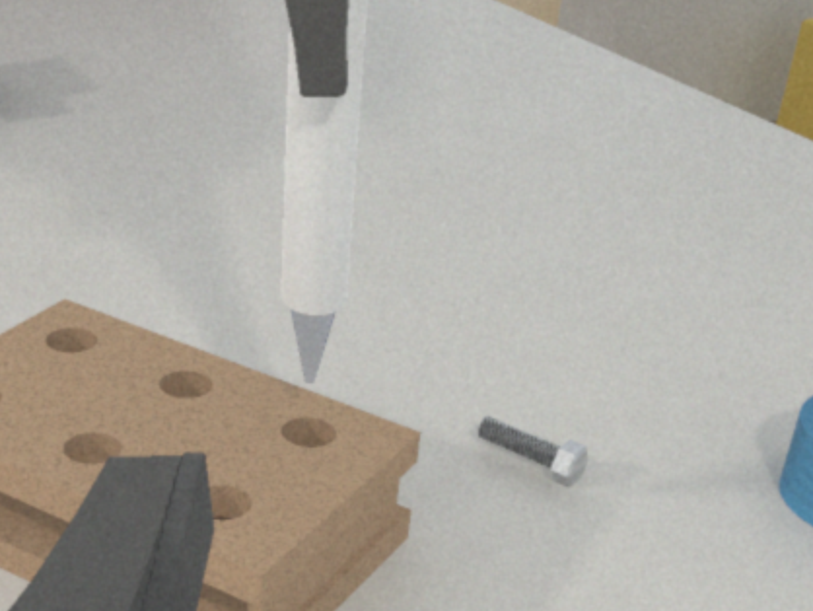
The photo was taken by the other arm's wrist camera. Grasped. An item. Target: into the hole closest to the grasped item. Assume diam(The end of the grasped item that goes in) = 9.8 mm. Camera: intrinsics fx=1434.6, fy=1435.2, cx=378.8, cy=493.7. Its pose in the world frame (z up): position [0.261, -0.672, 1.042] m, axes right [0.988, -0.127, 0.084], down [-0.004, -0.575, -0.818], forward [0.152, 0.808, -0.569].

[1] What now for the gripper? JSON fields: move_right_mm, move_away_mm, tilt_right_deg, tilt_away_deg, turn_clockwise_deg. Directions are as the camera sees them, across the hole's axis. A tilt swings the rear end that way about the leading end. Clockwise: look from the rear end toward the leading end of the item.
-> {"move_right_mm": 0.6, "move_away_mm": -0.6, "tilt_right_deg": 1, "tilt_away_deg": 8, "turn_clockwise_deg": 0}
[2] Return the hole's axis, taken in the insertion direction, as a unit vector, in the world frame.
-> [0.00, 0.00, -1.00]
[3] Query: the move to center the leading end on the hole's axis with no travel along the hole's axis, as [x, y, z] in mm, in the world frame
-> [0.5, -0.7, 0.0]
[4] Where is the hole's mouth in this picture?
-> (308, 432)
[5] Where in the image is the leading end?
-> (309, 380)
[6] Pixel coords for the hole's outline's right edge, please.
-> (336, 434)
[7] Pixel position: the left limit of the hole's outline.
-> (281, 430)
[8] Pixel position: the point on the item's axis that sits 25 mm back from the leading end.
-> (314, 279)
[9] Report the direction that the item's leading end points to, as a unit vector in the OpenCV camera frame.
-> [-0.07, 0.73, 0.68]
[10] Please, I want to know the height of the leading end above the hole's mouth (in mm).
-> 12.1
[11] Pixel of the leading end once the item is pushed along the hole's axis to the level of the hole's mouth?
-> (306, 430)
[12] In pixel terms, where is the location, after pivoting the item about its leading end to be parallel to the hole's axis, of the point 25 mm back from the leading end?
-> (316, 270)
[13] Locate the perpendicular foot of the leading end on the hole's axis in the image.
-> (312, 382)
